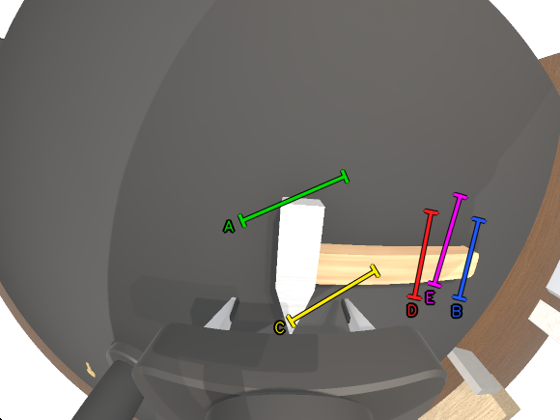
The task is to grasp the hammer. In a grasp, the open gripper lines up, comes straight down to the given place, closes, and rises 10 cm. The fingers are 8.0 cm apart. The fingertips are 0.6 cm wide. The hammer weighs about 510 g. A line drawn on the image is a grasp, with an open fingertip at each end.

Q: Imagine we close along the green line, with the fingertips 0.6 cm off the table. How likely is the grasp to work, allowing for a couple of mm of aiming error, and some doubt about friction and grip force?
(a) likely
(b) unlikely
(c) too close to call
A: b
